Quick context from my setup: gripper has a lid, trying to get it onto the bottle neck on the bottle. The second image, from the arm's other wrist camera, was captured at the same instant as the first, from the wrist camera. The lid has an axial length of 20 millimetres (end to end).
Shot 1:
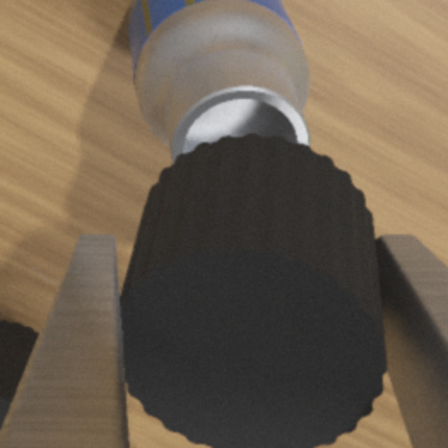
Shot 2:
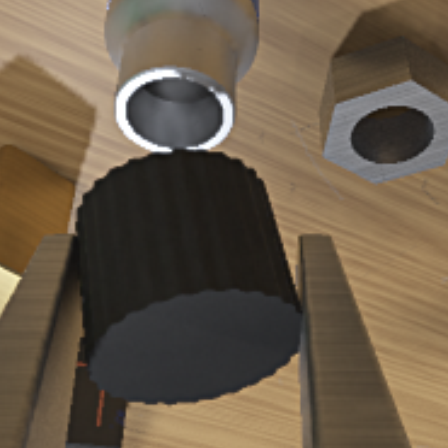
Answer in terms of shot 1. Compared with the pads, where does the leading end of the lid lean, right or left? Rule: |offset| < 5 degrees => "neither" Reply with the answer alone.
right
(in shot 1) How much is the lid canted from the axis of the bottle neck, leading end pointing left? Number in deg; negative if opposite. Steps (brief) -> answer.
Leading end at [255, 232]
20 mm back along its center line: [244, 357]
If it were straight, that would be at [290, 361]
The difference has a component of 43.0 px left
At about 11.0 px/mm, that's 43.0 / 11.0 = 3.9 mm
Its back end leans asin(3.9 / 20) = 11° that way, so its leading end points right
Final answer: -11
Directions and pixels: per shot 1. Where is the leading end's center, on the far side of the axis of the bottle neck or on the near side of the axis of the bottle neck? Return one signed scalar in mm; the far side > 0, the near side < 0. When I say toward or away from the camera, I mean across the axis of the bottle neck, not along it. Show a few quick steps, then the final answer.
Shot 1: leading end at [255, 232], bottle neck at [240, 149]
Shot 2: leading end at [173, 215], bottle neck at [174, 115]
Let g be the gap along the axis, d the offset away from shot 1's camera, and s the offset to the right in shot 1
s ≈ -0.9 mm
In shot 1 it looks 9.2 mm out along the axis: 0.53 g + 0.85 d + 0.01 s = 9.2
In shot 2 it looks 12.9 mm out along the axis: 0.69 g - 0.65 d + 0.31 s = 12.9
Solving: g = 18.5 mm, d = -0.7 mm
Final answer: -0.7
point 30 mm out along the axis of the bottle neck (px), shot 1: [284, 304]
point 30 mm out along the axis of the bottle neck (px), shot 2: [158, 289]
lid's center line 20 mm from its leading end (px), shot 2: [198, 351]
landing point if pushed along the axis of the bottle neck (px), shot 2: [182, 117]
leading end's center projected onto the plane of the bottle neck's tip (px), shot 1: [232, 146]
